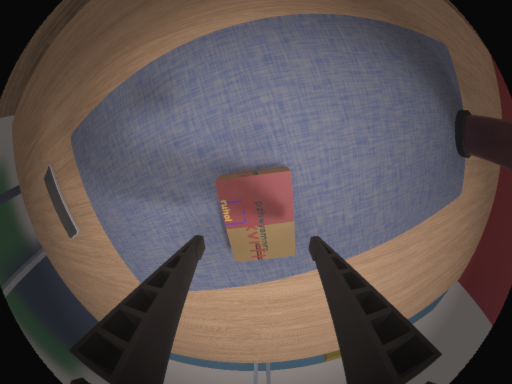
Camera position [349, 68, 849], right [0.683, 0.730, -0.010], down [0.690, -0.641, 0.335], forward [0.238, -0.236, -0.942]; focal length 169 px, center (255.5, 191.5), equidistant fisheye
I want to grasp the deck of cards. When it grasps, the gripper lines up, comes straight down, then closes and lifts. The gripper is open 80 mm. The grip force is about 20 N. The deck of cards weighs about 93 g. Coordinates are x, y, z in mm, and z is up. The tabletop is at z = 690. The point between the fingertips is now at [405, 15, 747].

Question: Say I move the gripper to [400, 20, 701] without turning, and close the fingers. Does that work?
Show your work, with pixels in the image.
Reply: Open fingertips: [216, 208] and [298, 208]
Their height above the table: 11 mm
Way in: clear.
The fingers overlap it by 8 mm from their tips.
Width at the pads: 68 mm
Once gripped, the pads press on it about 10° from head-on.
Weight: about 93 g
Center of mass: [259, 218], 12 mm horizontally from the middle of where it's gripped
The pads can hold that.
Answer: Yes.

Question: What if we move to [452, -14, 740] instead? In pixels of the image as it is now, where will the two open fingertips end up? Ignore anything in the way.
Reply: [226, 281] and [307, 281]

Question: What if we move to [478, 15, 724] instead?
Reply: [266, 271] and [338, 265]

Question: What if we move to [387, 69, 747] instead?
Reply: [236, 177] and [353, 180]

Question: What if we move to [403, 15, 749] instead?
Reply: [202, 241] and [308, 243]

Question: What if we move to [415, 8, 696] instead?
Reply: [220, 223] and [296, 223]

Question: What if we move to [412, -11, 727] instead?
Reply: [199, 247] and [284, 250]

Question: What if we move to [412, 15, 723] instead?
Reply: [217, 230] and [306, 231]

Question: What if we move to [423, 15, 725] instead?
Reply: [226, 239] and [313, 239]
